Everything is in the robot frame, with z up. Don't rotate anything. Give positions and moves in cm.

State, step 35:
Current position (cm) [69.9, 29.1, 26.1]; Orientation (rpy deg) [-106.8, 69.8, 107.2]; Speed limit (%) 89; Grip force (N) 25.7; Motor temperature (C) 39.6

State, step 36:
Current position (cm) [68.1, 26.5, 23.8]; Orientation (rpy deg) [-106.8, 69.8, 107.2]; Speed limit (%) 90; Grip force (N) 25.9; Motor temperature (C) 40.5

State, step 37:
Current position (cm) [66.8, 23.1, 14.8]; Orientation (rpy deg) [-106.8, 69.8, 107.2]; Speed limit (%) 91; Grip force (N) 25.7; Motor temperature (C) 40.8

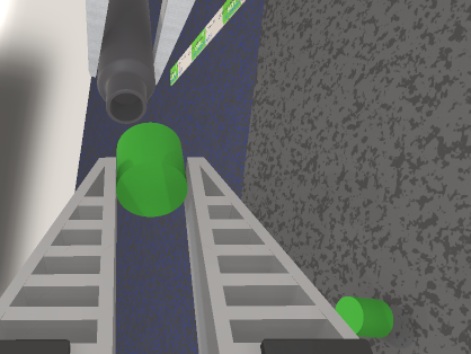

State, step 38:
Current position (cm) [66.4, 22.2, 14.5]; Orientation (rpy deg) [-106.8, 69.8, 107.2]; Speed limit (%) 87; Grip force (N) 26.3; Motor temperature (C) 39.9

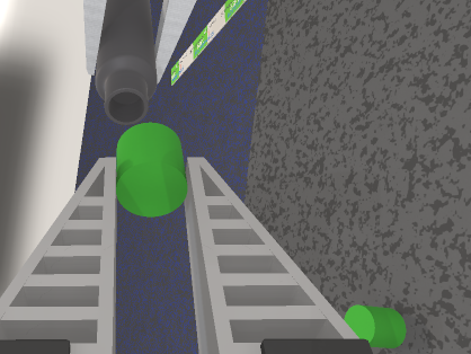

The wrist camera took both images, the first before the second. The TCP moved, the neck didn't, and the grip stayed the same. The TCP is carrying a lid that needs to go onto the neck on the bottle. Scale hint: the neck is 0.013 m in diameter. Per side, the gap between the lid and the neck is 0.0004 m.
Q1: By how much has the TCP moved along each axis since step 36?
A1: [-1.7, -4.3, -9.3]
